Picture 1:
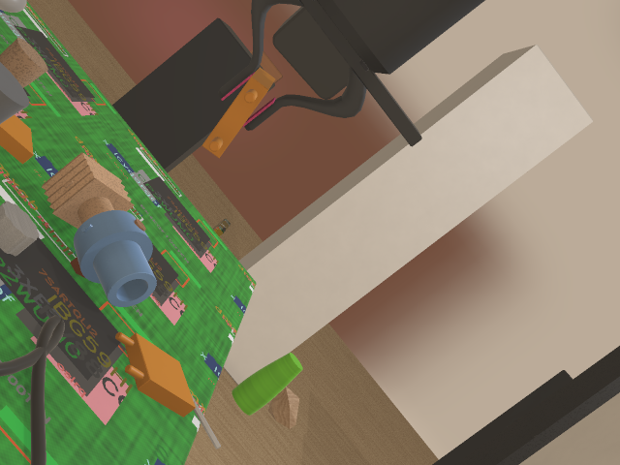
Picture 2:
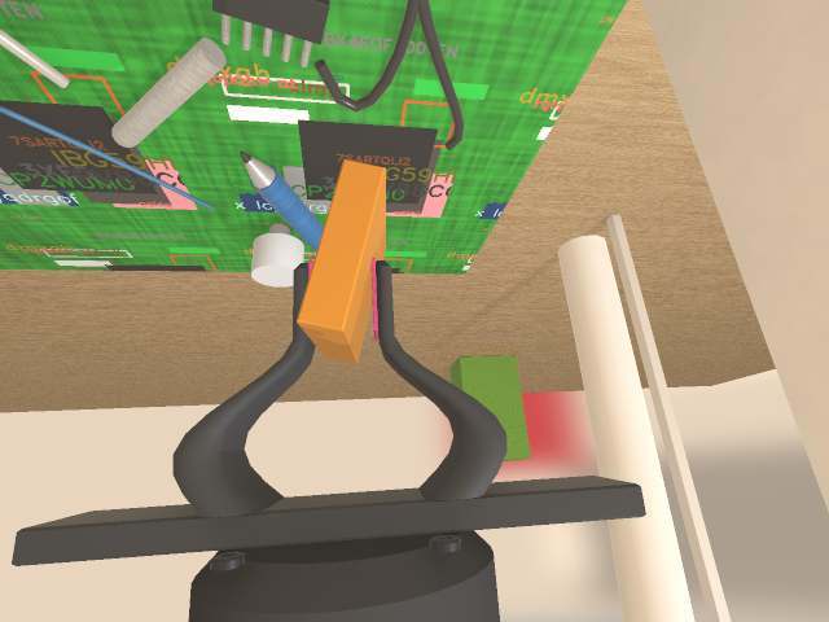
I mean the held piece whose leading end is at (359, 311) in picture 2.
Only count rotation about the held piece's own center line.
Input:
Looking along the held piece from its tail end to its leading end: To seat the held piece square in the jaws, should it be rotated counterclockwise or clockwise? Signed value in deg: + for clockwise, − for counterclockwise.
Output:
-15
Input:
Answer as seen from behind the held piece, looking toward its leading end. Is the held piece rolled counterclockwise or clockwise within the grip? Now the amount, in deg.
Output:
15° clockwise
